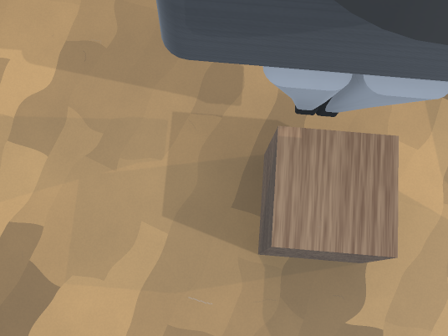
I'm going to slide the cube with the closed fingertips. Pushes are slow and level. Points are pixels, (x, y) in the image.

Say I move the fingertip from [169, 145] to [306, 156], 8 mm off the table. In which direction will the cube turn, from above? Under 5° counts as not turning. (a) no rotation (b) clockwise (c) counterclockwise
b
